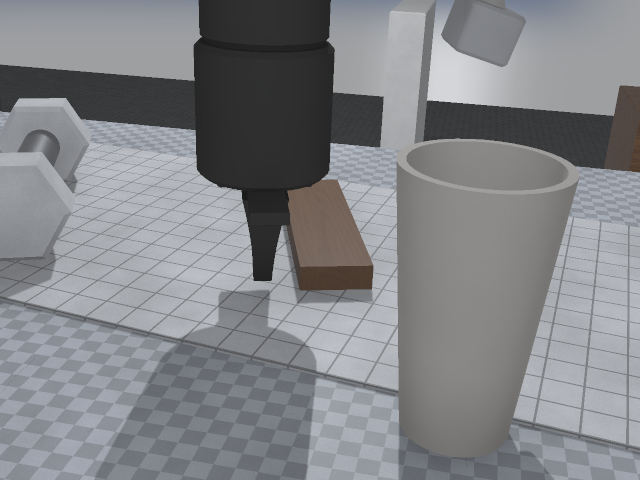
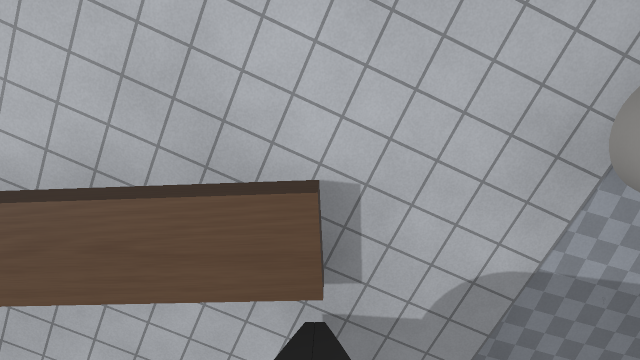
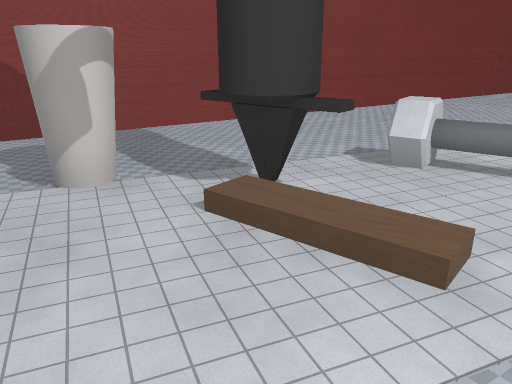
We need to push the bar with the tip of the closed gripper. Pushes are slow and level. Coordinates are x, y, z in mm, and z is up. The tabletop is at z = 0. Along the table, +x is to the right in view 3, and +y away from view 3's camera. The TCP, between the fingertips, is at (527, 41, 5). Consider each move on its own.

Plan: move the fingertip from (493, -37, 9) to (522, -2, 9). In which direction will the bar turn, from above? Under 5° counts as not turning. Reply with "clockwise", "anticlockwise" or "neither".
clockwise

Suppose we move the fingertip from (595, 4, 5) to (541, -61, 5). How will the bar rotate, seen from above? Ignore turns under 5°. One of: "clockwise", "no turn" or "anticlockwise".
clockwise

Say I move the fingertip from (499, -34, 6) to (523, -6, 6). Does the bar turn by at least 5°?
Yes.

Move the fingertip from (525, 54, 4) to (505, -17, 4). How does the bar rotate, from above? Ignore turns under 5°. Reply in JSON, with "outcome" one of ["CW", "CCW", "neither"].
{"outcome": "CCW"}

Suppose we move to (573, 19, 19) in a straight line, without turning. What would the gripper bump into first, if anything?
Nothing

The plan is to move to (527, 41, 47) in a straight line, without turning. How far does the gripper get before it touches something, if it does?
All the way

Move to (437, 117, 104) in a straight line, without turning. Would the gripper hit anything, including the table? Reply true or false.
false

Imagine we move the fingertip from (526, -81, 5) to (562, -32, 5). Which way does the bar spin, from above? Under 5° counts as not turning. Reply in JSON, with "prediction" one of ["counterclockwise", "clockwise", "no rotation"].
{"prediction": "counterclockwise"}

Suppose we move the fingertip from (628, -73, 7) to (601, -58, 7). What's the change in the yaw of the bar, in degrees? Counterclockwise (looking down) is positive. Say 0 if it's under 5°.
0

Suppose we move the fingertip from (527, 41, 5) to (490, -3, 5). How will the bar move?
It slides, and turns counterclockwise by about 25° (seen from above).
